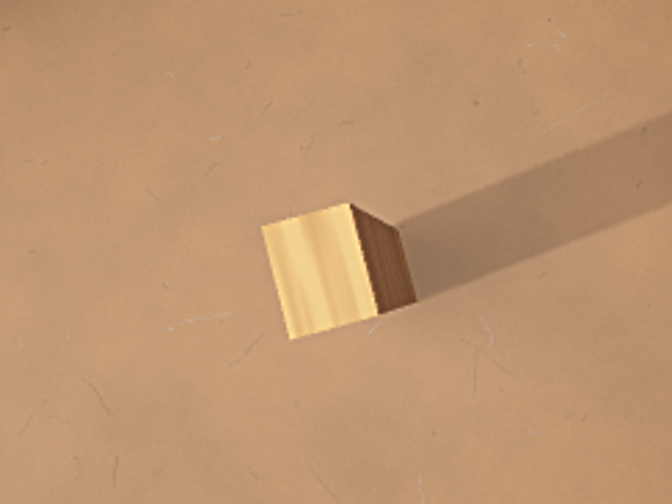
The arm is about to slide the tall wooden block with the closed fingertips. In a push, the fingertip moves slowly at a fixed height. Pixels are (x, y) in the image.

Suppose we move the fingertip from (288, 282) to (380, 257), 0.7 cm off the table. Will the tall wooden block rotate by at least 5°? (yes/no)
yes

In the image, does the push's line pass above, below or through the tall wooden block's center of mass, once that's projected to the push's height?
Above it

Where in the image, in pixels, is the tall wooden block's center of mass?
(356, 272)
